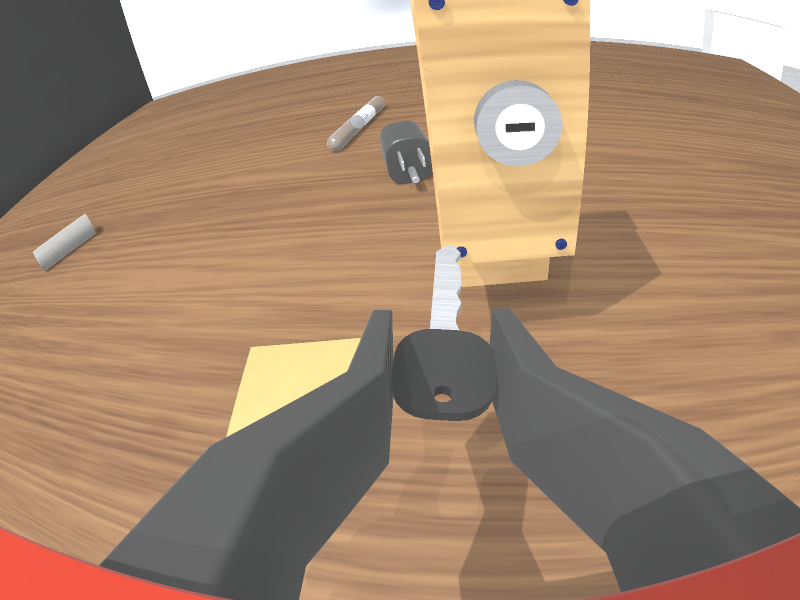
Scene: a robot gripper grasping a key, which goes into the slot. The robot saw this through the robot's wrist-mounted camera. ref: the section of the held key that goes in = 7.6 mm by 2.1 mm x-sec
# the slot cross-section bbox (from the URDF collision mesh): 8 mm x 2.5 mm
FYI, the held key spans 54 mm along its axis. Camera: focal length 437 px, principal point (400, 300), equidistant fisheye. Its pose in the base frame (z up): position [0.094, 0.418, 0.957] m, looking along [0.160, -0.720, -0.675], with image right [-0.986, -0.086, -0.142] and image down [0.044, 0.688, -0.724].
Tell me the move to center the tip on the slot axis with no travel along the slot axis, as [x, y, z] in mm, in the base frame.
[-22.0, -1.3, 30.5]
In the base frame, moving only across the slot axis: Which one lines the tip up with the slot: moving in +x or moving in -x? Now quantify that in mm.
-x, 22 mm
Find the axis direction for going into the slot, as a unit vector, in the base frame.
[0.06, -1.00, 0.00]
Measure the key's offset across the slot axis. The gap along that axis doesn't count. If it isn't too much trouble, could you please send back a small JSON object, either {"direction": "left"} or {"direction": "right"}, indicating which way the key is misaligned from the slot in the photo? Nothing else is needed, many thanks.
{"direction": "left"}
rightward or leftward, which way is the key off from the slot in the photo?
leftward
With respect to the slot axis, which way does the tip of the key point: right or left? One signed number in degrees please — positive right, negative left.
5
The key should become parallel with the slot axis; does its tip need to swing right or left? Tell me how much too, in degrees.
Left, 5°
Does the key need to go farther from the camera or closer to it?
Closer to the camera, by 26 mm.
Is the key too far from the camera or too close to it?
Too far from the camera, by 26 mm.
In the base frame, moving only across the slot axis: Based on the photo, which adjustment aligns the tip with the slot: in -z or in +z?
+z
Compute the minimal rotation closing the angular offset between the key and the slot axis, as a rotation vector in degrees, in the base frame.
[0, 0, 5]
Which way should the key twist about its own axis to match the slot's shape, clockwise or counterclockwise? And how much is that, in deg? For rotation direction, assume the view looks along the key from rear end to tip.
Counterclockwise, 7°
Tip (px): (450, 248)
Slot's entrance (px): (520, 127)
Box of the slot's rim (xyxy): [505, 122, 534, 132]
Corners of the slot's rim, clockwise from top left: (505, 123), (534, 122), (534, 131), (505, 132)
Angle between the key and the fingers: 26°
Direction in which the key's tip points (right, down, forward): [0.11, -0.69, 0.71]
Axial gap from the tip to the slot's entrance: 11 mm
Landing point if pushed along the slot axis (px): (447, 227)
